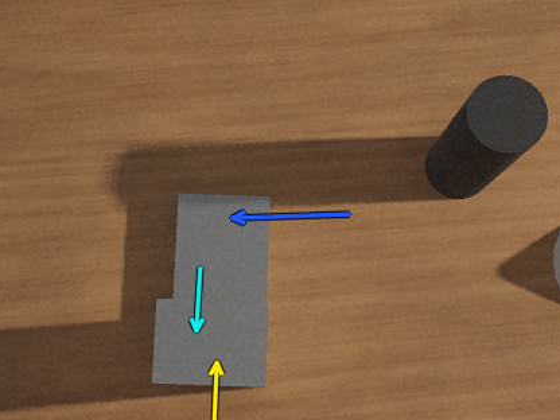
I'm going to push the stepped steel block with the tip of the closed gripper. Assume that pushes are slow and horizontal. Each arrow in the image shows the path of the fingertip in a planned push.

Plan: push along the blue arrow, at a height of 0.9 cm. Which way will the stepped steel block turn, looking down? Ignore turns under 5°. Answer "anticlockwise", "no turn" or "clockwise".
anticlockwise

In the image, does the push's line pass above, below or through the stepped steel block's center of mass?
Above it

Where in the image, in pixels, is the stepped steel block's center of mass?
(217, 324)

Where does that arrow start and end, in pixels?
From (348, 214) to (232, 218)
